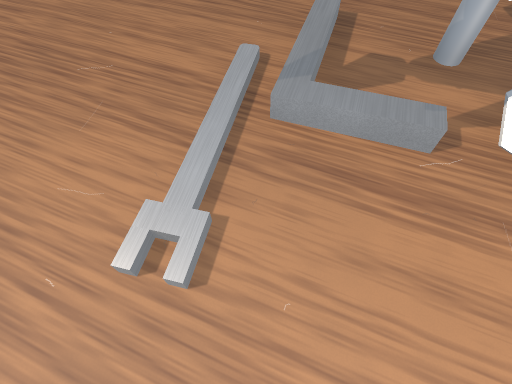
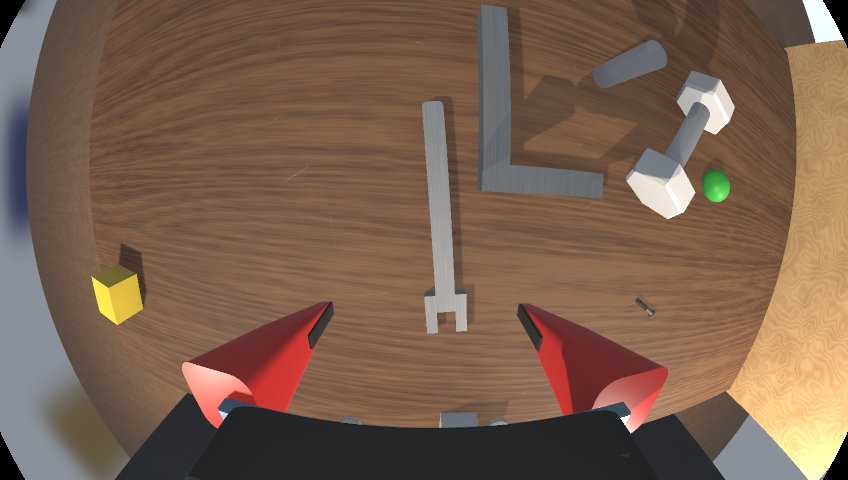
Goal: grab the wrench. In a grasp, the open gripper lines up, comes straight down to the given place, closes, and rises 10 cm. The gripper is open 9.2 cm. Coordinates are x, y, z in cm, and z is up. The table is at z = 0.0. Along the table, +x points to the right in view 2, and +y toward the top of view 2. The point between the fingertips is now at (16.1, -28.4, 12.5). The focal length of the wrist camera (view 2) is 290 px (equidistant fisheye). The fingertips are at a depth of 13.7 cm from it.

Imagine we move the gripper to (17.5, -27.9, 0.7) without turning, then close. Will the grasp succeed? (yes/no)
yes

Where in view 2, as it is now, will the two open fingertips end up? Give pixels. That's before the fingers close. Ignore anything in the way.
(390, 239) and (495, 240)
